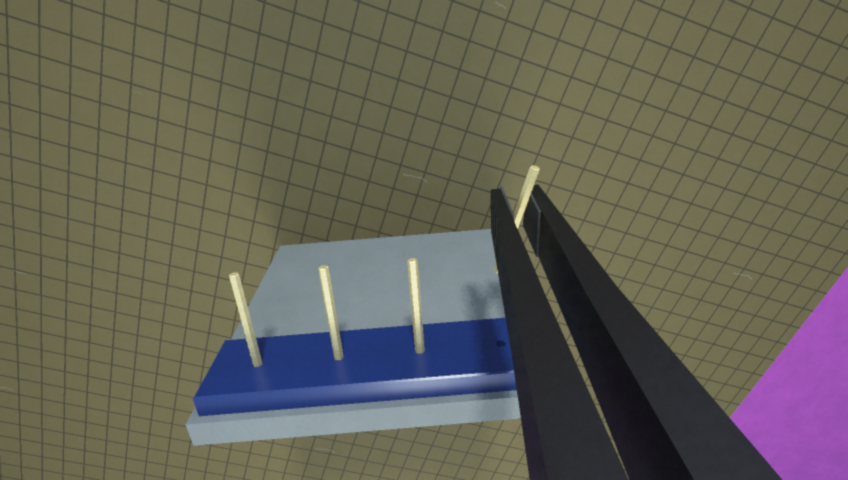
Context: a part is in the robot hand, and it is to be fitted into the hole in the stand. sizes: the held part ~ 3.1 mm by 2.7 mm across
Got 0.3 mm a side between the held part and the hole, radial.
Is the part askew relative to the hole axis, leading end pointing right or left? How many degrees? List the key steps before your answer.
Leading end at x=497, y=271
30 mm back along its center line: x=526, y=190
If it were straight, that would be at x=497, y=183
The difference has a component of 28.9 px right
At about 3.45 px/mm, that's 28.9 / 3.45 = 8.4 mm
Its back end leans asin(8.4 / 30) = 16° that way, so its leading end points left
Answer: 16° left

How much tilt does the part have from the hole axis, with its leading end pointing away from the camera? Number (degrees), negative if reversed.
6

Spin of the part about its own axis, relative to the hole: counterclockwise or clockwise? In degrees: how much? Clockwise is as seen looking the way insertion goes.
Hard to tell from this view: probably between 31° clockwise and 10° counterclockwise. I'd look again from closer, or from another side.

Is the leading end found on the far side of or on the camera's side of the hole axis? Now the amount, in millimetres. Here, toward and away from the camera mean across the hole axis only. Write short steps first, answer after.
Leading end at x=497, y=271, hole at x=500, y=343
Gap along the axis ≈ 23.5 mm
Pushed straight in, it lands at x=497, y=330
Its miss has a component of 12.7 px away from the camera
Scale that way ≈ 1.8 px/mm
Offset = 12.7 / 1.8 = 7.1 mm
Answer: 7.1 mm to the far side

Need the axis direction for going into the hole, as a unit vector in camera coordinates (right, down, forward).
[0.07, 0.91, 0.42]

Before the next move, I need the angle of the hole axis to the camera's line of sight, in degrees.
52

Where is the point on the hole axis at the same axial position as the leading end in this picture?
x=501, y=282
